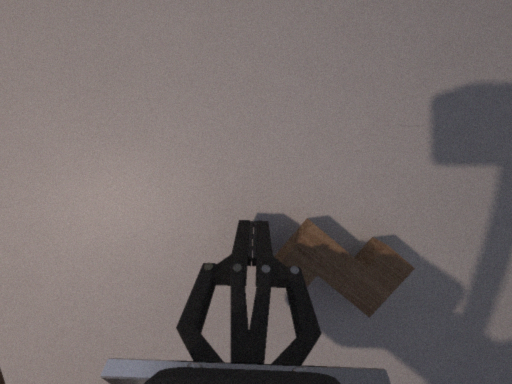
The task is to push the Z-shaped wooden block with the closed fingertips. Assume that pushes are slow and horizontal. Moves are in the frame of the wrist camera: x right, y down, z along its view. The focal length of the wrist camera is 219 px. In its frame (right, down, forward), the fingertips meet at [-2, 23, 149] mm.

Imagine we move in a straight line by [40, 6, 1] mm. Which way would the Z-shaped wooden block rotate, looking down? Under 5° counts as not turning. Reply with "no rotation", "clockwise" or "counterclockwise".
clockwise
